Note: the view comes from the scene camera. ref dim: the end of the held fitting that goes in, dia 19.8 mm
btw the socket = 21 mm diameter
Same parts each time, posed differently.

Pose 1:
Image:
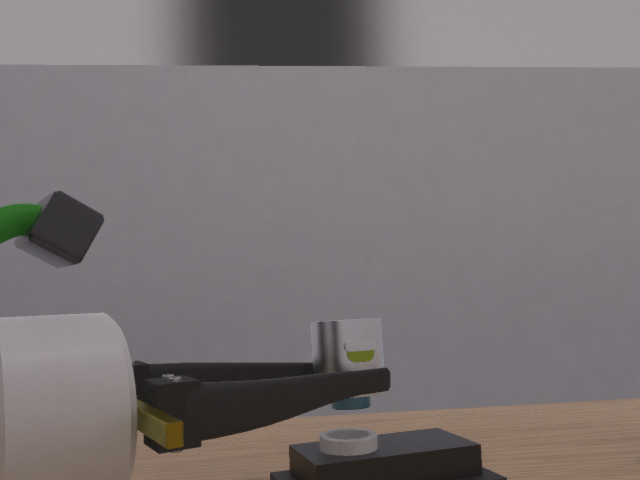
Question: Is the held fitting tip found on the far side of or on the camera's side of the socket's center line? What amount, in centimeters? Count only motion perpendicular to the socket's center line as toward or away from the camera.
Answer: far side, 0.4 cm
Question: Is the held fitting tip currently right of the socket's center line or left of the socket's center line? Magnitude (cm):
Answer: right, 0.2 cm
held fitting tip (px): [351, 407]

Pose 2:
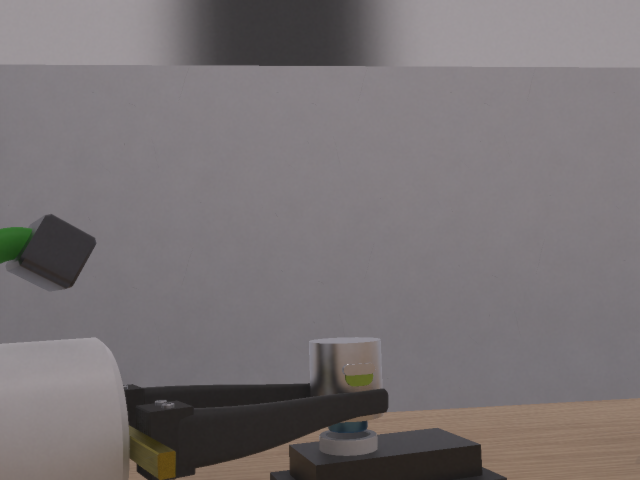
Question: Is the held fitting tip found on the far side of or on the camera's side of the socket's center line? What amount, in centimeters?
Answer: 0.0 cm
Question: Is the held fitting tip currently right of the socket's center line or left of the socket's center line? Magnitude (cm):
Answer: 0.0 cm
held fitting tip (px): [347, 428]

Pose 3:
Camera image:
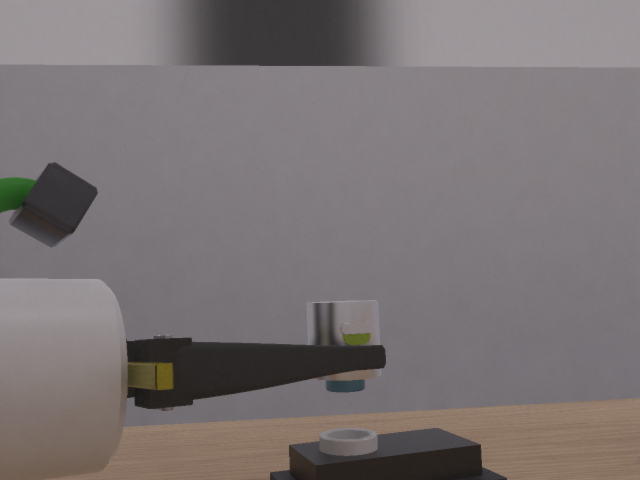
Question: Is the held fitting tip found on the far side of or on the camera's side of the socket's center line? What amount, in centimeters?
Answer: 0.0 cm
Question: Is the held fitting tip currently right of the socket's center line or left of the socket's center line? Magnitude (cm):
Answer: 0.0 cm
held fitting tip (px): [345, 389]

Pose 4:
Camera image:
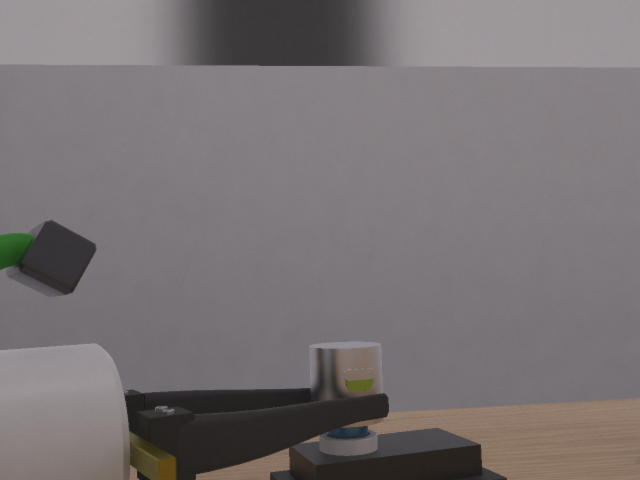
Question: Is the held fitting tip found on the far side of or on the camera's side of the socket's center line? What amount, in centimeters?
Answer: 0.0 cm
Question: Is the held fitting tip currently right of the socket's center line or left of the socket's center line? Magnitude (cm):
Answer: 0.0 cm
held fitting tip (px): [348, 433]
